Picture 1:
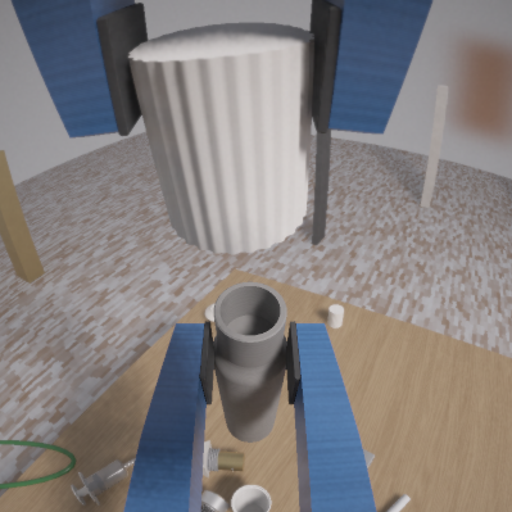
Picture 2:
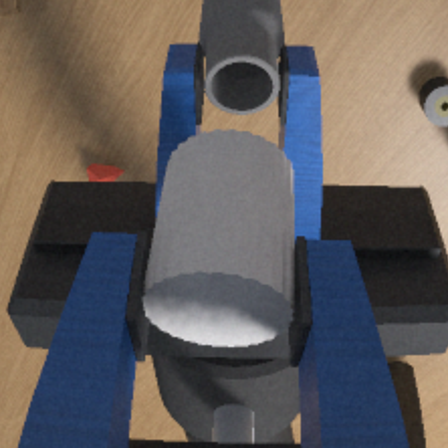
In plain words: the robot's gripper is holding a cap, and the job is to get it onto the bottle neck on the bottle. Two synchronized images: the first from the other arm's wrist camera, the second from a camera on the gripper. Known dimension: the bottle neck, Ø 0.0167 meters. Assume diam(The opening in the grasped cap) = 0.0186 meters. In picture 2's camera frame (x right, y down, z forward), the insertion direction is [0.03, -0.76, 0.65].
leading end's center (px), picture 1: (237, 205)
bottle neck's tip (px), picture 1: (250, 309)
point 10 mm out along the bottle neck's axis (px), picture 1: (250, 281)
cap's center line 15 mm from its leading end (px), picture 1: (229, 125)
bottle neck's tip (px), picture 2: (241, 87)
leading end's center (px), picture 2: (230, 176)
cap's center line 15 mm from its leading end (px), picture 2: (223, 243)
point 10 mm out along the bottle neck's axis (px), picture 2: (241, 116)
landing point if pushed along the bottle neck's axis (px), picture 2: (232, 81)
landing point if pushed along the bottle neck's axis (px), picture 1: (240, 303)
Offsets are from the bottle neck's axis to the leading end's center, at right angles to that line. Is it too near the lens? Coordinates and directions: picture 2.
Yes
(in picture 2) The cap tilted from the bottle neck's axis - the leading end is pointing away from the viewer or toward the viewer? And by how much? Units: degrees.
0 degrees
